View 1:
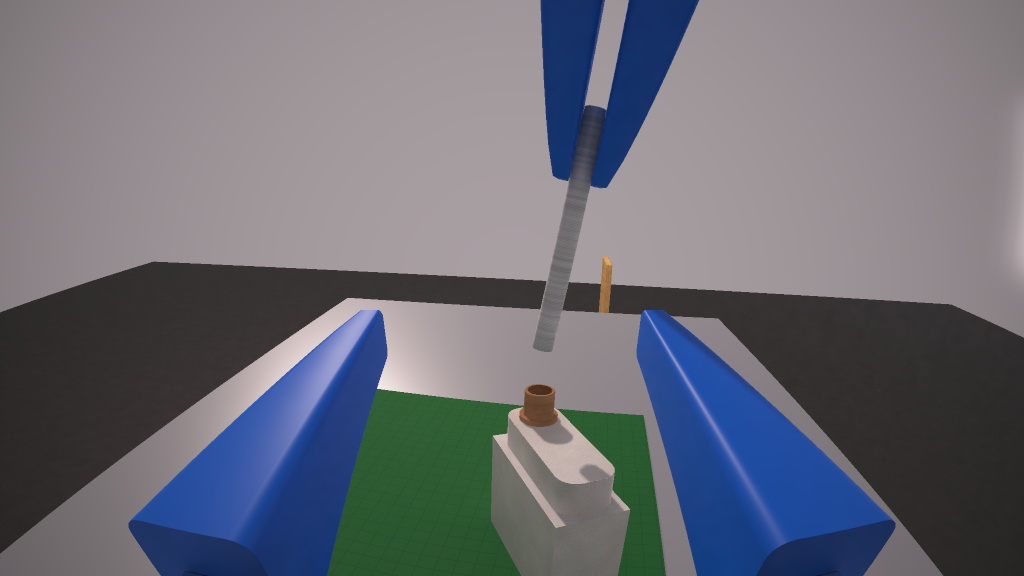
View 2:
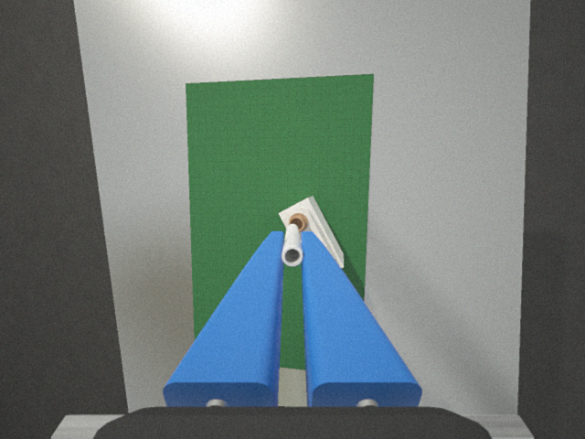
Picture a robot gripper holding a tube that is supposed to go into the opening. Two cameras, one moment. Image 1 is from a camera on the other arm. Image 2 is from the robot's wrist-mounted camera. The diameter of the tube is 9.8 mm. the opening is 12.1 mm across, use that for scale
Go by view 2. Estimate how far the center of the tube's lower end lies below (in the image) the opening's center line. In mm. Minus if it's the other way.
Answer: 1.4
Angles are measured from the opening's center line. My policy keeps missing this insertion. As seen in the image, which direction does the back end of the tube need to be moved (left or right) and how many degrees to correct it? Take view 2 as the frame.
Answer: Left, 9.4 degrees
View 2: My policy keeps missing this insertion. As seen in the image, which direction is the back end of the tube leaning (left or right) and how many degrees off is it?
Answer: Right, 9.4 degrees
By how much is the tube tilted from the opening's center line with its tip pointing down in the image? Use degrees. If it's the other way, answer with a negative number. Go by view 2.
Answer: 2.6
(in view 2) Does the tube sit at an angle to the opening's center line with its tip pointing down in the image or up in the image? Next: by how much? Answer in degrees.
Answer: down, 2.6°
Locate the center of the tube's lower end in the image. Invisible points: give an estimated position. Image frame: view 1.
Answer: (542, 348)
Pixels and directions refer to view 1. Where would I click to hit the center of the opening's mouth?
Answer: (540, 389)
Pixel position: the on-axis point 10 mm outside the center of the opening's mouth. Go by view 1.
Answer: (541, 370)
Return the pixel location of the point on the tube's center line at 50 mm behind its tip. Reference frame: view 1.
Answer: (566, 243)
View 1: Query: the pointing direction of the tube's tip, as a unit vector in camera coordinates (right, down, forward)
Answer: [-0.20, 0.96, 0.21]
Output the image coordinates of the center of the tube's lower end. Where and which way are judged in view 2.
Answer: (292, 229)
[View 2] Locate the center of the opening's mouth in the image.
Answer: (296, 224)
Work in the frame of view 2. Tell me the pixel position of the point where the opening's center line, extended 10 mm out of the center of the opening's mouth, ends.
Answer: (294, 226)
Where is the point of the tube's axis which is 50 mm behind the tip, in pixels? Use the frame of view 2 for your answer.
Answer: (292, 237)
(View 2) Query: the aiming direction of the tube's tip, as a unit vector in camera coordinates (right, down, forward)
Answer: [0.00, -0.08, 1.00]
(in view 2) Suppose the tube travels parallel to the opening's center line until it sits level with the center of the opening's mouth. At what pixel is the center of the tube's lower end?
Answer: (296, 225)
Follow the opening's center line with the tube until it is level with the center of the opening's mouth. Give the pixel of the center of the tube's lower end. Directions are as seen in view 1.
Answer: (539, 391)
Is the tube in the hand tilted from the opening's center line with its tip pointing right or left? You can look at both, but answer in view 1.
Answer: left
